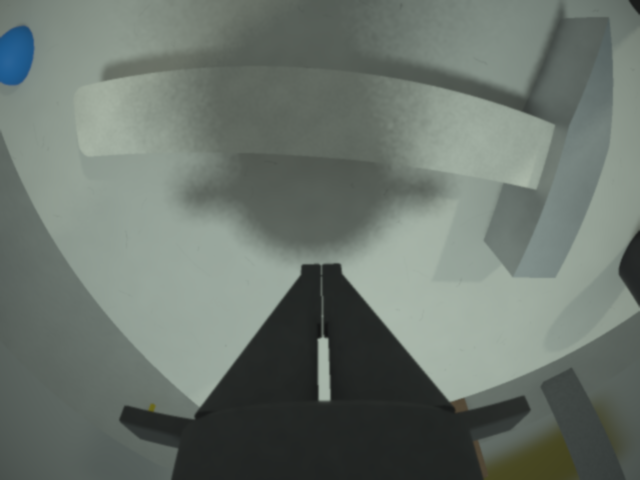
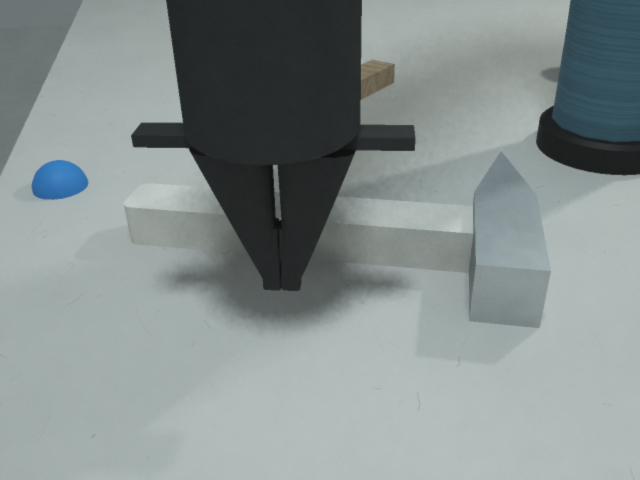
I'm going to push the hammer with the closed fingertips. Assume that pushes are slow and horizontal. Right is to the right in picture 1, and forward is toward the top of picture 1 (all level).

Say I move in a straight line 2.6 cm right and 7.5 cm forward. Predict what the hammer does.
It slides, and turns clockwise by about 20° (seen from above).

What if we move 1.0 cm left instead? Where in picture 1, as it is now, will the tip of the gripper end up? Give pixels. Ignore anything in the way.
(299, 271)

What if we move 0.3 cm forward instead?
(321, 266)

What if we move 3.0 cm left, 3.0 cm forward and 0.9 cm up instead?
(238, 219)

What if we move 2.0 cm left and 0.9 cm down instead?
(277, 259)

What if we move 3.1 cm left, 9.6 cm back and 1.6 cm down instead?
(275, 366)
